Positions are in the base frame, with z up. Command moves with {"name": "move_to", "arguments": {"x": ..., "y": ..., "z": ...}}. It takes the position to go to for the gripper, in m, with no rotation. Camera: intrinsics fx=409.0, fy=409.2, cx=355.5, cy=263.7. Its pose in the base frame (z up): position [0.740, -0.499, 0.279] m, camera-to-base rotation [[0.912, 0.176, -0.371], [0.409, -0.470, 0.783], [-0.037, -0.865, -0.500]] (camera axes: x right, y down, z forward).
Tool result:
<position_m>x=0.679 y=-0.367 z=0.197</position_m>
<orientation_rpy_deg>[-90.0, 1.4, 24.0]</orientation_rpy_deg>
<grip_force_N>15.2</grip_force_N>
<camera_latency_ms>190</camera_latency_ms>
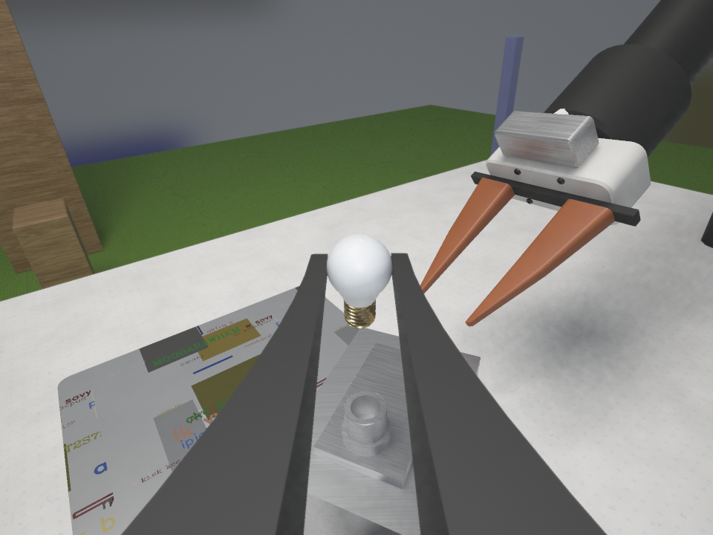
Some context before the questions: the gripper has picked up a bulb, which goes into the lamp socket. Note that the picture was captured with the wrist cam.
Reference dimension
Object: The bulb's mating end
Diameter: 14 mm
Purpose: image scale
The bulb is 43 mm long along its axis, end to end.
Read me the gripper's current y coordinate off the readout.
-0.367
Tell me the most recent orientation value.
[-90.0, 1.4, 24.0]
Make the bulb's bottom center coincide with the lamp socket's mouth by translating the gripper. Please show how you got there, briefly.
Now at x=0.679 y=-0.367 z=0.197
Move by x=0.001 y=0.000 z=-0.057
x: 0.679 + 0.001 = 0.680
y: -0.367 + 0.000 = -0.367
z: 0.197 - 0.057 = 0.140
Answer: {"name": "move_to", "arguments": {"x": 0.680, "y": -0.367, "z": 0.140}}
